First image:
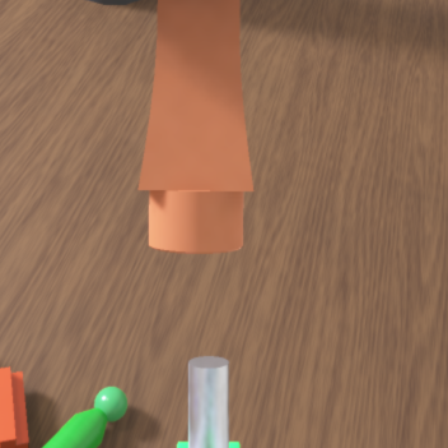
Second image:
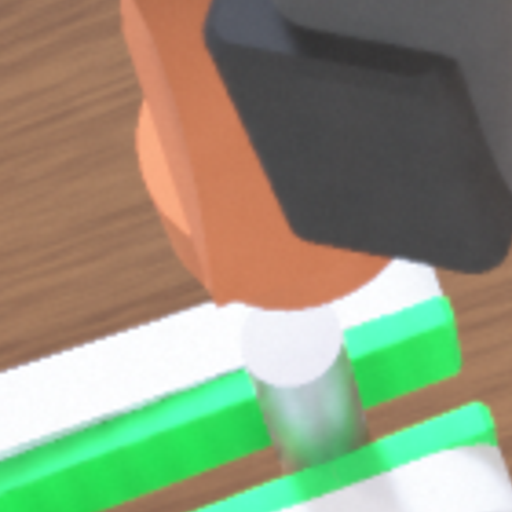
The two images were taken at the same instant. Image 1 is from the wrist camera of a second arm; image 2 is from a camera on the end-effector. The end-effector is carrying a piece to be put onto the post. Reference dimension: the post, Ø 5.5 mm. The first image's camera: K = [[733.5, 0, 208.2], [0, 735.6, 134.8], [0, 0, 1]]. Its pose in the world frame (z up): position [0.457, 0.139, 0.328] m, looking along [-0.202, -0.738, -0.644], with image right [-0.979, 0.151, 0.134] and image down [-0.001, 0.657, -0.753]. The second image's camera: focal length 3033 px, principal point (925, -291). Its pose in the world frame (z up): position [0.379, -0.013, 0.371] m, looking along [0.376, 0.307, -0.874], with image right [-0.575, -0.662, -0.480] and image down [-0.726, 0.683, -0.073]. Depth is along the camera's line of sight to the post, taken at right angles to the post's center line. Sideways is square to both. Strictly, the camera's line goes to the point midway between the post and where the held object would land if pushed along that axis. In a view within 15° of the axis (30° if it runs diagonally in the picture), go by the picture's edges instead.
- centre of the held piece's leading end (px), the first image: (195, 246)
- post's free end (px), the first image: (208, 362)
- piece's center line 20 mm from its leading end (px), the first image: (197, 103)
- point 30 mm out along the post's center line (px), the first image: (208, 142)
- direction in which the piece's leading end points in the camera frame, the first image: [-0.01, 1.00, 0.00]
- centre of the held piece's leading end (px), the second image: (294, 187)
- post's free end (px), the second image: (290, 337)
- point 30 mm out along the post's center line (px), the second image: (224, 123)
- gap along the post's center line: 15.5 mm
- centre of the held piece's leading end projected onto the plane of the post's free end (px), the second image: (323, 291)
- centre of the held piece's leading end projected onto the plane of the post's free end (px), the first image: (195, 356)

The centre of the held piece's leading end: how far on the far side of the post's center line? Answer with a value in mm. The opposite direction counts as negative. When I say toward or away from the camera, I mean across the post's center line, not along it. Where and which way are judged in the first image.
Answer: 2.4

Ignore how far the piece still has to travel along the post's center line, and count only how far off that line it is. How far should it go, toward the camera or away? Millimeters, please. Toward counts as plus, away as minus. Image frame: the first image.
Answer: +2.4 mm

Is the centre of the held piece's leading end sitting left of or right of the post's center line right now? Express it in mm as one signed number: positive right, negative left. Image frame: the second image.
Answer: 2.3

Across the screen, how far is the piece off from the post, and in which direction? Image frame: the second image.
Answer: 2.3 mm to the right

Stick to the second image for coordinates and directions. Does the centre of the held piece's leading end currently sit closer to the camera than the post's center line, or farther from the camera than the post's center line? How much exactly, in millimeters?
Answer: 1.9 mm farther

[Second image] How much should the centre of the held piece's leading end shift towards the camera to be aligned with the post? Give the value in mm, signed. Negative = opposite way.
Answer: 1.9

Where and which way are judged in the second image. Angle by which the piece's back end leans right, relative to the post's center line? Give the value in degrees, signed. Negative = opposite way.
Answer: 0
